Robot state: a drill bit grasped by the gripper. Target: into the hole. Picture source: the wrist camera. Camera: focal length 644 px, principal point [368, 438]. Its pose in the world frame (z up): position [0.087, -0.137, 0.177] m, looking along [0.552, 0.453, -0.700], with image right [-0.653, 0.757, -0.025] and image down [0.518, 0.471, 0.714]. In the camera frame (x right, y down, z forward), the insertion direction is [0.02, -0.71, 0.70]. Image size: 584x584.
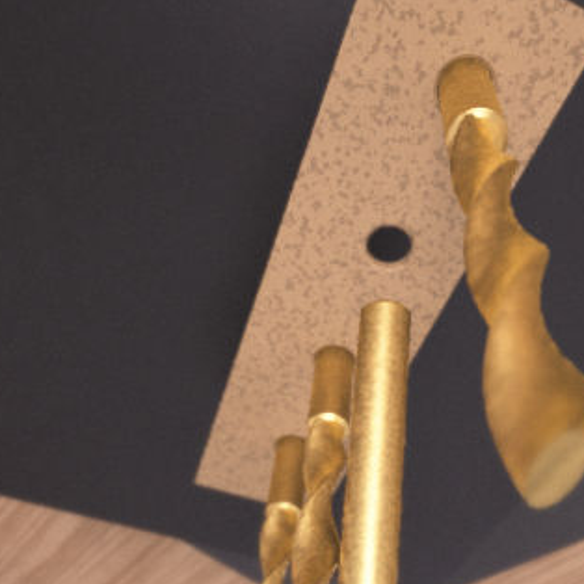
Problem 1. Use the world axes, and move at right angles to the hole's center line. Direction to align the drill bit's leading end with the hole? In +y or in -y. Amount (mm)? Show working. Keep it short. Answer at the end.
Move right ≈ 0.4 mm, along [-0.67, 0.75, 0.00]
Move away from the camera ≈ 0.7 mm, along [0.75, 0.67, 0.00]
y: 0.4 × 0.75 + 0.7 × 0.67 = 0.8 mm
Final answer: +y, 0.8 mm
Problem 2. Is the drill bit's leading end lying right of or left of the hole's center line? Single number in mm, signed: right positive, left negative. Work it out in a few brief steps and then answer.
Leading end at [385, 309], hole at [389, 248]
Gap along the axis ≈ 17.1 mm
Pushed straight in, it lands at [386, 244]
Its miss has a component of 2.5 px left
Scale that way ≈ 6.6 px/mm
Offset = 2.5 / 6.6 = 0.4 mm
Final answer: -0.4
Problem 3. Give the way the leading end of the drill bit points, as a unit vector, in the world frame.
[-0.39, -0.27, -0.88]
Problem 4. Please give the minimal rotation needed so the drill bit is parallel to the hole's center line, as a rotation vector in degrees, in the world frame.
[16, -23, 0]
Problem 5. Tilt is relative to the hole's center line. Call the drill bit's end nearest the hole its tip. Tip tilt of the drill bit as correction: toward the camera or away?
As correction, the tip should be tilted 28° away from the camera.
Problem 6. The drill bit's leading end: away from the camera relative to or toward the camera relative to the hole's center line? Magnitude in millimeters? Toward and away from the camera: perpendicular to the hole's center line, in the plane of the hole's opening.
toward, 0.7 mm
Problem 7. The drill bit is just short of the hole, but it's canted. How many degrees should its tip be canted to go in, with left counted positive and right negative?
+3°
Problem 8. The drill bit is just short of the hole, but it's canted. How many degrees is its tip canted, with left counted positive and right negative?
-3°
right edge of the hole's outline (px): [412, 248]
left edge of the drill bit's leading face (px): [365, 308]
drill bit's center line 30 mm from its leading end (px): [370, 535]
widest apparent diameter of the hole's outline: 46 px
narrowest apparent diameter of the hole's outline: 42 px
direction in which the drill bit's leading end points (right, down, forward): [0.07, -0.96, 0.28]
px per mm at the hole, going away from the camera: 6.0
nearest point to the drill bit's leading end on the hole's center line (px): [388, 314]
